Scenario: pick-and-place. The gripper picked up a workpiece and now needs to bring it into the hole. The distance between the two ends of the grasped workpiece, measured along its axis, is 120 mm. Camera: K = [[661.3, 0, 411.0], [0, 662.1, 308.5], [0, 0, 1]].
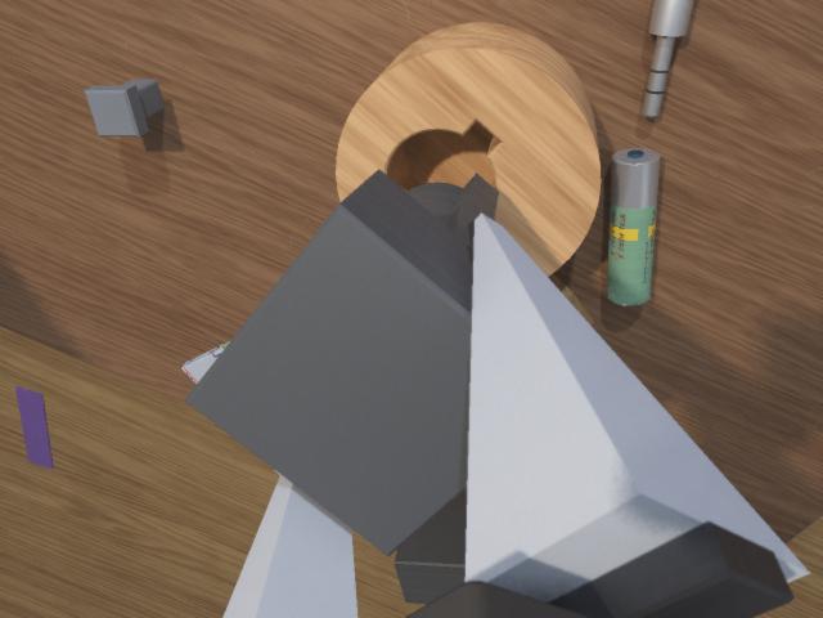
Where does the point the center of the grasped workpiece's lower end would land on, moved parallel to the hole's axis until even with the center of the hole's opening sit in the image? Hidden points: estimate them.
(444, 220)

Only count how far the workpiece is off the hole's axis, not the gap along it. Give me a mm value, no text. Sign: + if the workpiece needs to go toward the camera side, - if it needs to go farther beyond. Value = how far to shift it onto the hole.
12.6

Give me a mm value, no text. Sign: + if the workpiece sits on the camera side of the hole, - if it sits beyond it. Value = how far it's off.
-12.6

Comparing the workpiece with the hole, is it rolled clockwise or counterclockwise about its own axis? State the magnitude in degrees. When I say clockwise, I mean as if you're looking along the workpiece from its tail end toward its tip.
Counterclockwise, 1.2 degrees

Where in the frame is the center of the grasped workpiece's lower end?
(438, 237)

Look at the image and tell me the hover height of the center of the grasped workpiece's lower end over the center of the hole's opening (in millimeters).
14.7 mm

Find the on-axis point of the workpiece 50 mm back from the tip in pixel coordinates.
(418, 283)

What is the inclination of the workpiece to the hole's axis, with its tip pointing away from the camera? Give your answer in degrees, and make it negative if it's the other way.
11.2

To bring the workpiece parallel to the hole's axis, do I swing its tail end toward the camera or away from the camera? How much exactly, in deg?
Away, 11.2 degrees

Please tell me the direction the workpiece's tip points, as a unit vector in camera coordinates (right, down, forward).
[0.16, -0.37, 0.91]

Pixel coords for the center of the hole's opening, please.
(439, 185)

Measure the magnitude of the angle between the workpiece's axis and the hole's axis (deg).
11.4 degrees
